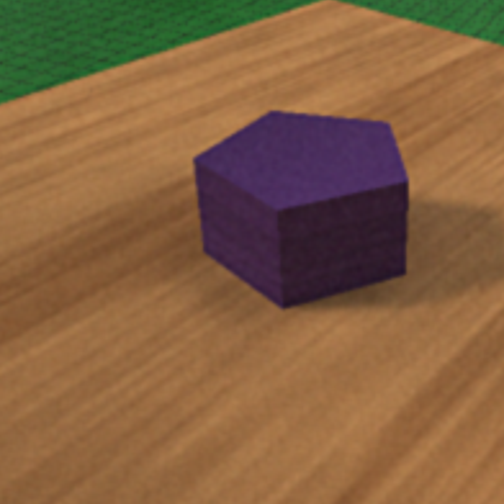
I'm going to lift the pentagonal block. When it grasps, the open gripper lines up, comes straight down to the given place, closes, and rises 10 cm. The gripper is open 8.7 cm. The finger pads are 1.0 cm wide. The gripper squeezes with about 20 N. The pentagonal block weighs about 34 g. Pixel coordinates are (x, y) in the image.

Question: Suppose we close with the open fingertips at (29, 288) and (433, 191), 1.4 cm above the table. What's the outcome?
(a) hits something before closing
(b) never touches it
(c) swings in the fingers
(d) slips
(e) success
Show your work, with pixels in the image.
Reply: Way in: clear.
The fingers overlap it by 1.1 cm from their tips.
Width at the pads: 3.7 cm
Once gripped, the pads press on it about 20° from head-on.
Weight: about 34 g
Center of mass: (310, 200), 1.1 cm horizontally from the middle of where it's gripped
The pads can hold that.
Answer: e
